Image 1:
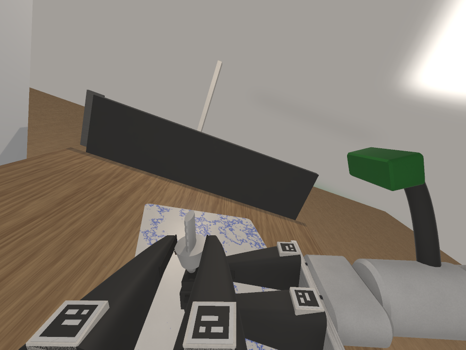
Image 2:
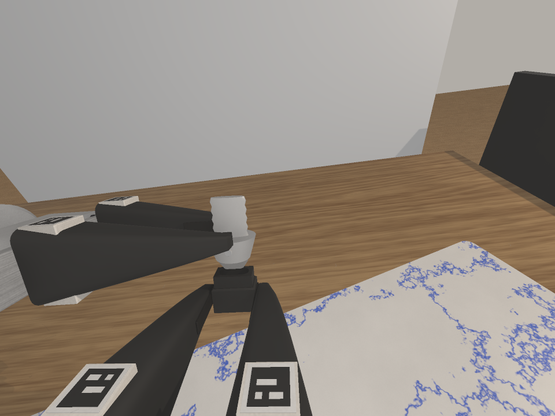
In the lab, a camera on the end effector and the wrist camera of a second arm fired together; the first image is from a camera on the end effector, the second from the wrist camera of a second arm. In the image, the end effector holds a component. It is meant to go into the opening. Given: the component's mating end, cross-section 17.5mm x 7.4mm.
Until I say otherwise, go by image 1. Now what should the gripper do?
It's lined up and straight, so push it straight in.
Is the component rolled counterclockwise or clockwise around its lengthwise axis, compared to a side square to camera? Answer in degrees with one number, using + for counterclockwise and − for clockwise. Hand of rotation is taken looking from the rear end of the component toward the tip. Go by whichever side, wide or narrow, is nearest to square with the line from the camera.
-14
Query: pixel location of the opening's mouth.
(193, 270)
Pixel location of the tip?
(192, 267)
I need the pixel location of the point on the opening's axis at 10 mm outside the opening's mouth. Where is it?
(192, 259)
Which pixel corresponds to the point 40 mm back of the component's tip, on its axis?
(189, 220)
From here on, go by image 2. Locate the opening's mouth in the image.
(234, 271)
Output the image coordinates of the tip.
(234, 266)
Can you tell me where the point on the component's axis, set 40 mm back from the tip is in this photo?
(228, 203)
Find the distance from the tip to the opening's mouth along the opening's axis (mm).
2.9 mm
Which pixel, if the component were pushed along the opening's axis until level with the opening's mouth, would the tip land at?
(234, 271)
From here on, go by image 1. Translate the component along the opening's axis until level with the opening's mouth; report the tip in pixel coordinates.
(193, 270)
